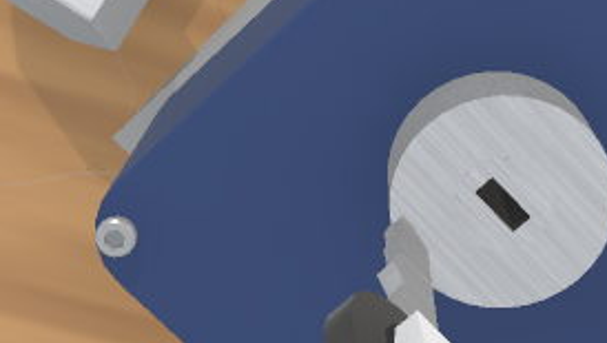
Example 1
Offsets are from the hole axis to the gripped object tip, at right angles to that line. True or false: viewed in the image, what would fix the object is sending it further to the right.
True
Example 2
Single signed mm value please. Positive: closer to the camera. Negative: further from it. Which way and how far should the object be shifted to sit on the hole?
-2.9
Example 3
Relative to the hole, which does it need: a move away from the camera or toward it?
away
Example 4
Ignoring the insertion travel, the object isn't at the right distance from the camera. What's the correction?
Move it farther from the camera.
